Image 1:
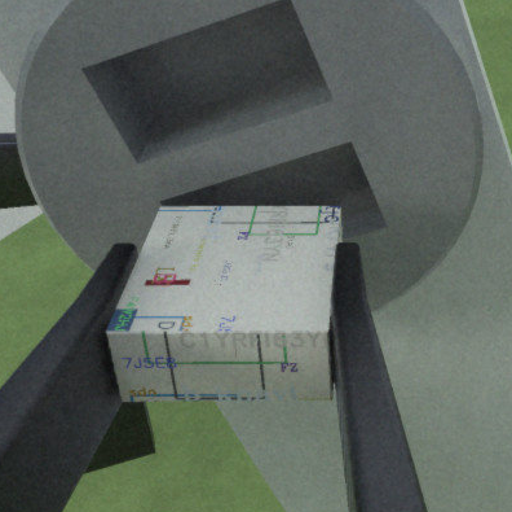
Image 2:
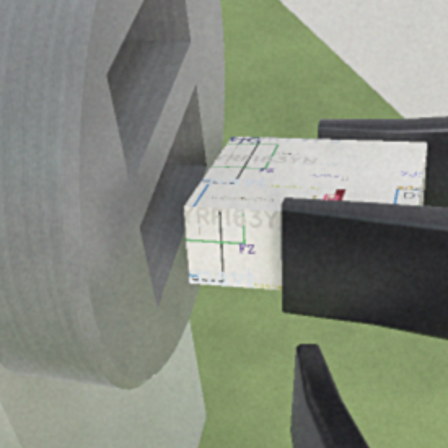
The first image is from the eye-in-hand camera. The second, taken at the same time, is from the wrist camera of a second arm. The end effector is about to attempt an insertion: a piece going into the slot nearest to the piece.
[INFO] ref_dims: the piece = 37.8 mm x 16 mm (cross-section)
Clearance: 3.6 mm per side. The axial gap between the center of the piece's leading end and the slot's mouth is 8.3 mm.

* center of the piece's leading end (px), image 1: (254, 237)
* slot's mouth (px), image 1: (275, 214)
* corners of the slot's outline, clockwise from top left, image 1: (159, 201), (351, 141), (387, 227), (206, 280)
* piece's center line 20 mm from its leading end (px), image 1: (240, 293)
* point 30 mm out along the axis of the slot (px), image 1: (259, 300)
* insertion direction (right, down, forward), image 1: [-0.01, -0.55, 0.83]
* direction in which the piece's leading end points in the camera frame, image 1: [-0.01, -0.52, 0.85]
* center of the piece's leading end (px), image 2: (211, 205)
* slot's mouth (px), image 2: (177, 193)
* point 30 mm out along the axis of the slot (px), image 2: (319, 204)
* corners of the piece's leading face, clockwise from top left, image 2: (230, 136), (233, 204), (189, 283), (183, 206)
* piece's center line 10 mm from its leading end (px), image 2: (259, 207)
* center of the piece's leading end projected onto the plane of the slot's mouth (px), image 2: (172, 201)
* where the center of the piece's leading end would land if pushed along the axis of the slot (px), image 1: (258, 216)

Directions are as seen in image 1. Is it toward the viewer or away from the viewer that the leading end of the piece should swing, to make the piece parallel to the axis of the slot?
toward

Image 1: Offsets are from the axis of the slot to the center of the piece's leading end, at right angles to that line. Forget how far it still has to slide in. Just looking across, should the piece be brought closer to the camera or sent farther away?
closer

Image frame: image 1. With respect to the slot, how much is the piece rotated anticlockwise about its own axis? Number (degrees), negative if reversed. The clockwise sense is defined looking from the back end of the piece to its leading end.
-19

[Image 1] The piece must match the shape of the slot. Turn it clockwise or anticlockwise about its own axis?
anticlockwise

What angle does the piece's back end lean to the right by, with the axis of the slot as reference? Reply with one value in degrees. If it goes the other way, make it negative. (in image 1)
-1

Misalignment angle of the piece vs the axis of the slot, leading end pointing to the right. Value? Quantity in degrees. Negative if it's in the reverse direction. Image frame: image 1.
1

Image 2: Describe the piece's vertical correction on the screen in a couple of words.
Move it up

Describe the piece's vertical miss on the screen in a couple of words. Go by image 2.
Too far down
